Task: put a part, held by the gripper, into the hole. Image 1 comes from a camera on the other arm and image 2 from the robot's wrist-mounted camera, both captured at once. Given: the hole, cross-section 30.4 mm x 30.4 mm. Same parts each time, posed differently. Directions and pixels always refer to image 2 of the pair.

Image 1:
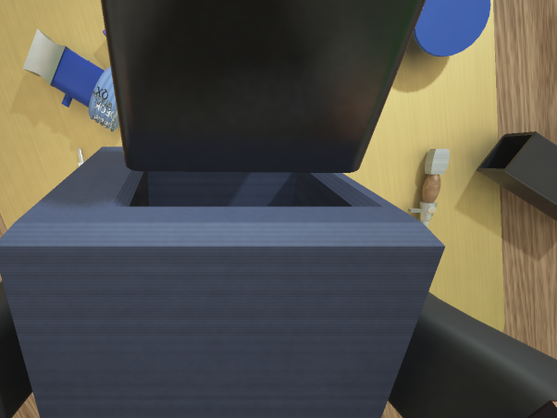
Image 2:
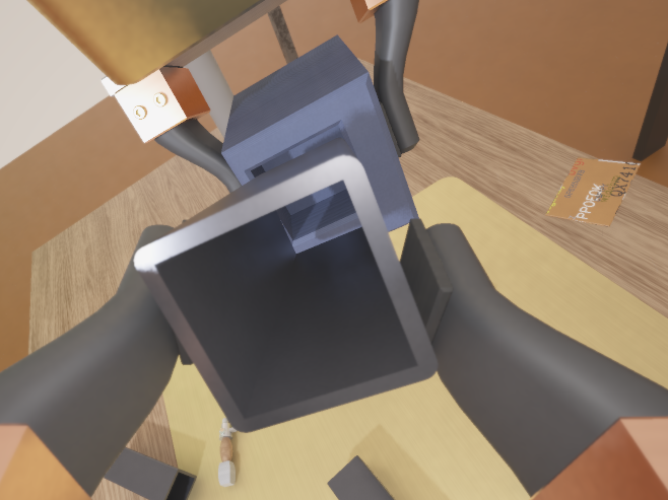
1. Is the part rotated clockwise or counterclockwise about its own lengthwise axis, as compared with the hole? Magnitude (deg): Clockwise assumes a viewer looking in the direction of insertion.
Clockwise, 2 deg
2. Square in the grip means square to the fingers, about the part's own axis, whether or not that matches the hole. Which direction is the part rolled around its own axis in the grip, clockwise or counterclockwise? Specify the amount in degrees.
Counterclockwise, 25 deg
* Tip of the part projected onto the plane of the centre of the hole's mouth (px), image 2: x=313, y=190
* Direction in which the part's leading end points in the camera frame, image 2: [0.11, -0.37, 0.92]

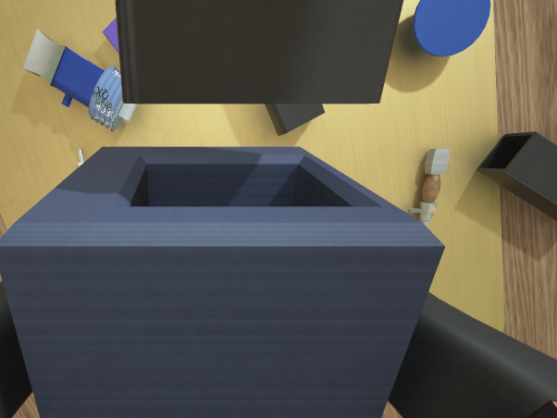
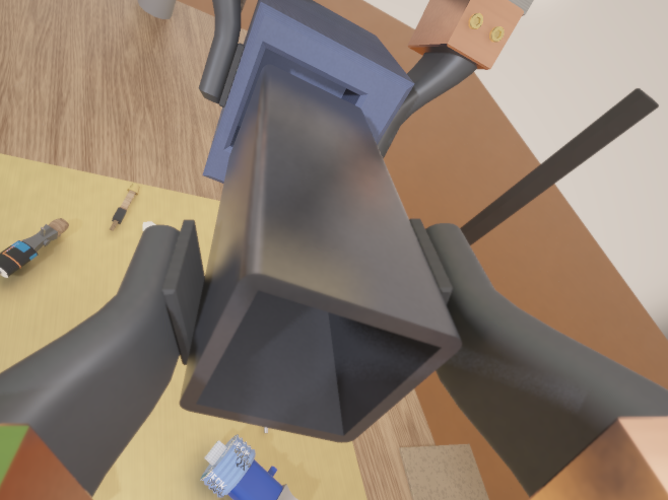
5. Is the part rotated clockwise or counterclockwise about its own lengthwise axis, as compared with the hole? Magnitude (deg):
0 deg
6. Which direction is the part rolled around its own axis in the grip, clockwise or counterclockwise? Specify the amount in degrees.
Clockwise, 24 deg
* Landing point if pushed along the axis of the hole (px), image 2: x=292, y=123
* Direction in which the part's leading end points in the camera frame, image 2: [-0.01, -0.68, 0.73]

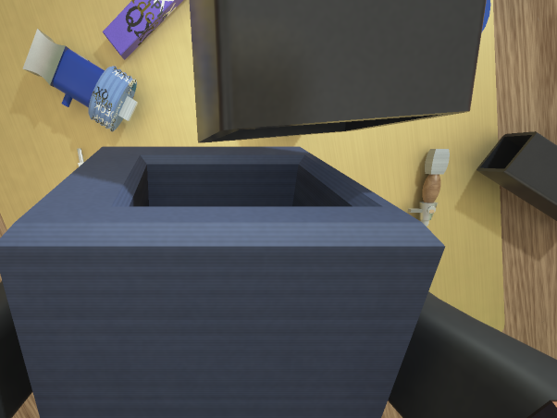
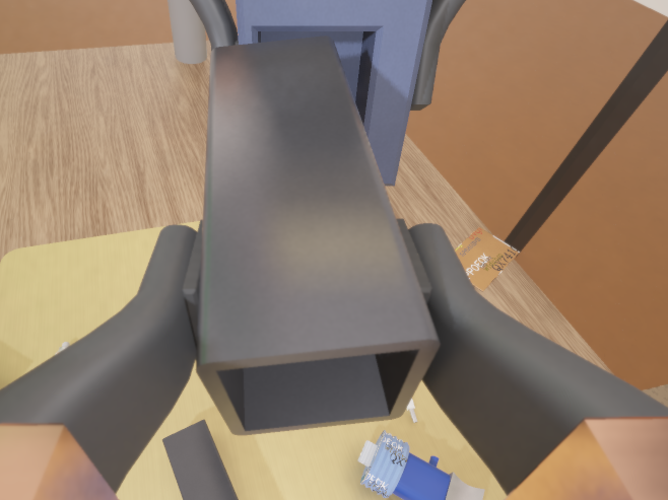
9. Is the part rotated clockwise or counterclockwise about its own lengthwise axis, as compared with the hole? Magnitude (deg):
Counterclockwise, 4 deg
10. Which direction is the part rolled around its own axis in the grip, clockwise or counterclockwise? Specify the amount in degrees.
Counterclockwise, 4 deg
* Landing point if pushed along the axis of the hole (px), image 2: x=276, y=93
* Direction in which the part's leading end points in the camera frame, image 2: [-0.09, -0.81, 0.58]
